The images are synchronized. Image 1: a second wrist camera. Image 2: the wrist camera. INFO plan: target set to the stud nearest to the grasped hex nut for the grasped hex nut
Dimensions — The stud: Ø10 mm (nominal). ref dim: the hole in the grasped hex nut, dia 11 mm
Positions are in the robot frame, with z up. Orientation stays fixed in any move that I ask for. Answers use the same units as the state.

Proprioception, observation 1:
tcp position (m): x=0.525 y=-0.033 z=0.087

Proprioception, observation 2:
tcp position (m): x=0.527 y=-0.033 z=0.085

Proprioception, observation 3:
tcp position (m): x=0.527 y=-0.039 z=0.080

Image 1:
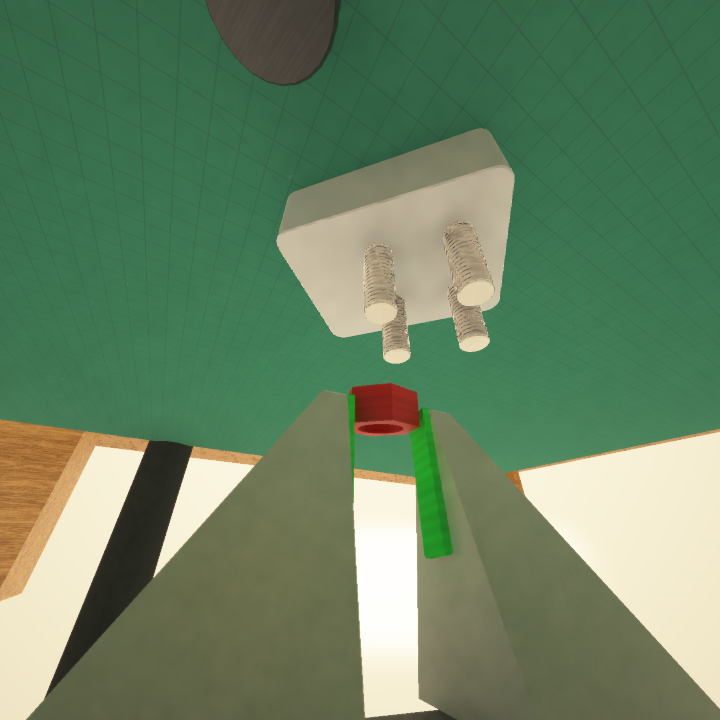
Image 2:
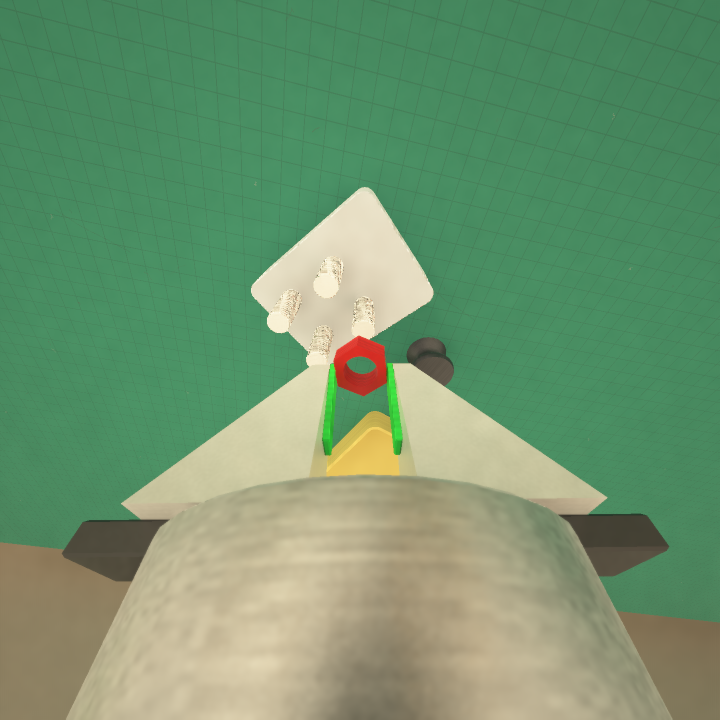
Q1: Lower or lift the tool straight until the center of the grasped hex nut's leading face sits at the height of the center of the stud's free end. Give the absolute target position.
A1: x=0.527 y=-0.039 z=0.055
